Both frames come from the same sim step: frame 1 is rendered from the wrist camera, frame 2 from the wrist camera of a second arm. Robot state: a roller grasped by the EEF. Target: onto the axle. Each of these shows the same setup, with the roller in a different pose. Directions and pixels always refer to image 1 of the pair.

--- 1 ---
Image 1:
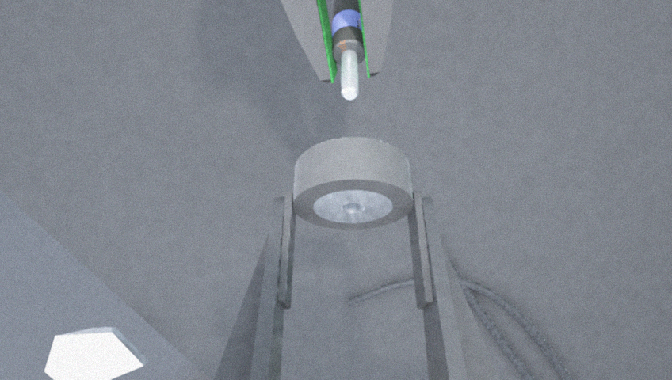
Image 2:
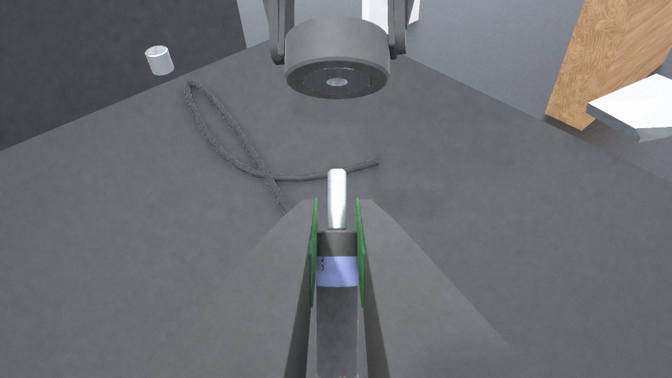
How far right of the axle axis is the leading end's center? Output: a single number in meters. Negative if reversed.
0.0000

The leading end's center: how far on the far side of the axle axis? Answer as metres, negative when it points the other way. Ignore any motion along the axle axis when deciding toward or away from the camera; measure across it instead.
0.0000

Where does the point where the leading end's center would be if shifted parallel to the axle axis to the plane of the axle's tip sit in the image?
(350, 95)

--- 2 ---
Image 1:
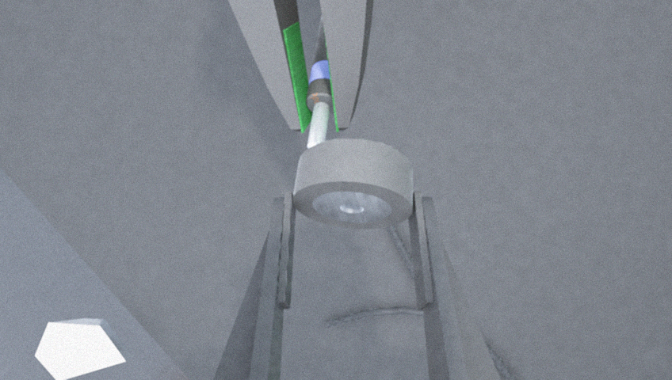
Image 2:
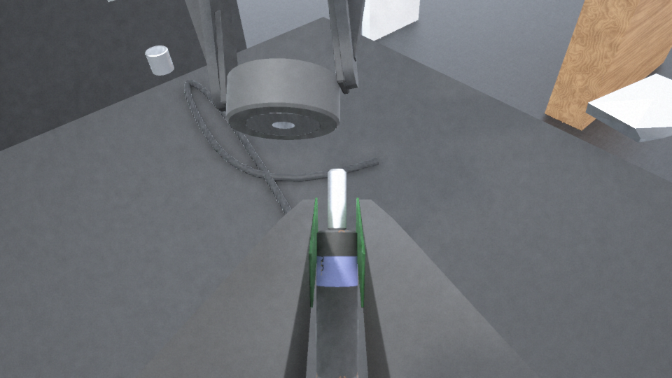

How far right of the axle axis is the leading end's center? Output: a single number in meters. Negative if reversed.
0.0129

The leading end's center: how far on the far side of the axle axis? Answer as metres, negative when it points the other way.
-0.0111

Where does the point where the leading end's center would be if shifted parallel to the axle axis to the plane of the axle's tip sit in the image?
(358, 135)

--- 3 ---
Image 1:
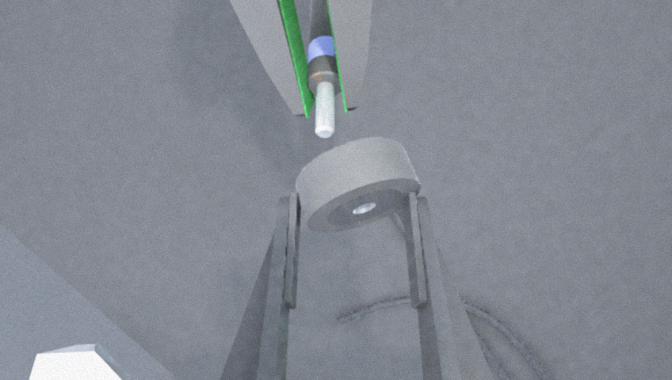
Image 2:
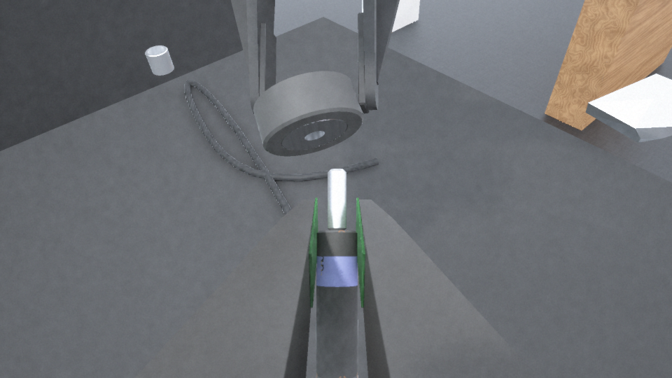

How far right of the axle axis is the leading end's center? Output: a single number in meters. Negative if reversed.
0.0073

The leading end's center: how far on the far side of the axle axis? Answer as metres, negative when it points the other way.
0.0013

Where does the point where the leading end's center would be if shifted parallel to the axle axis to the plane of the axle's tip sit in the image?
(349, 136)

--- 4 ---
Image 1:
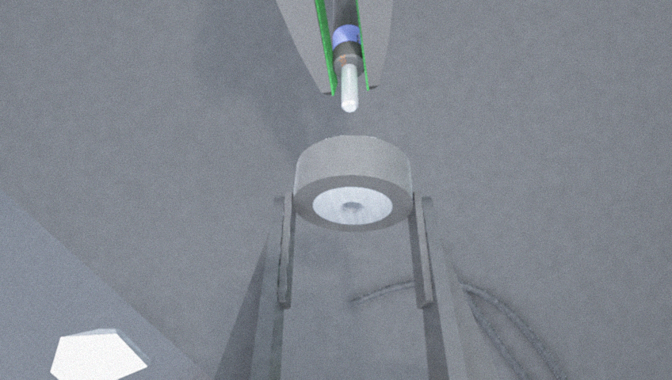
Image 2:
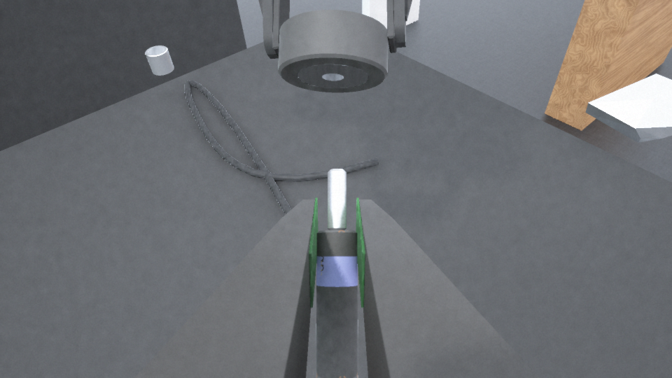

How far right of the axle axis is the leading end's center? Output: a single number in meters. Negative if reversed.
0.0005

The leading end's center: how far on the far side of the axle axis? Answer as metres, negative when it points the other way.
-0.0052

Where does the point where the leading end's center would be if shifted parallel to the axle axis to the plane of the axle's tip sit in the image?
(351, 97)
